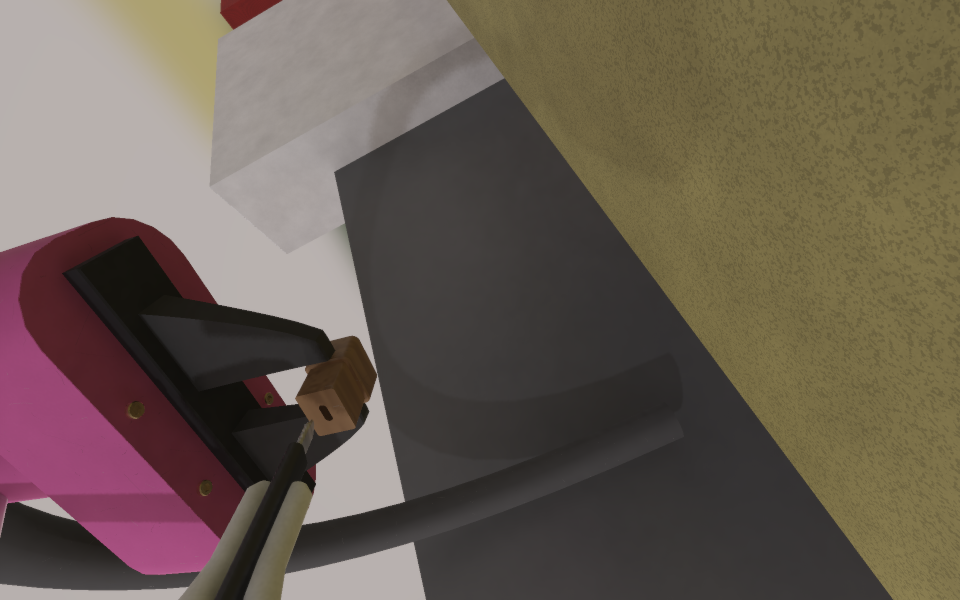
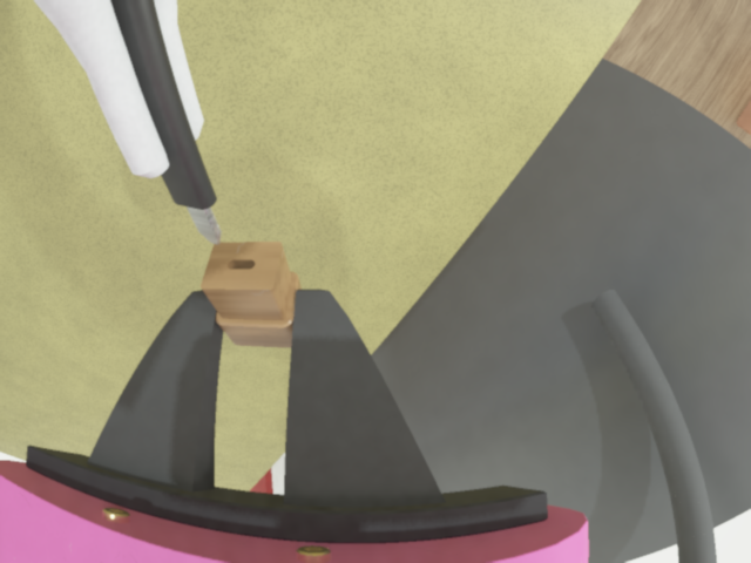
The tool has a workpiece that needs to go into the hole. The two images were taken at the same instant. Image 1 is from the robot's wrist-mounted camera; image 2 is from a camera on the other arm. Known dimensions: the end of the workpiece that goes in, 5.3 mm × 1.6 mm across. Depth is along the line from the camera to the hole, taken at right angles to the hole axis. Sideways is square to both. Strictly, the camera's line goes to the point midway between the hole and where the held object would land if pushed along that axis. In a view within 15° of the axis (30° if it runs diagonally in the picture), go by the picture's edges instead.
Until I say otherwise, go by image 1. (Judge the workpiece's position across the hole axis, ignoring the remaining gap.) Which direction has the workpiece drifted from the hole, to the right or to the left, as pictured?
It has drifted to the left.
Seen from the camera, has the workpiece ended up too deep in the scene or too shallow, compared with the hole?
Too shallow
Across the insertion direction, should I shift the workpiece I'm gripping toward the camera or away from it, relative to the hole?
I should shift it away from the camera.
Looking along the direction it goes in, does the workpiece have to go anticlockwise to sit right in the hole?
Yes
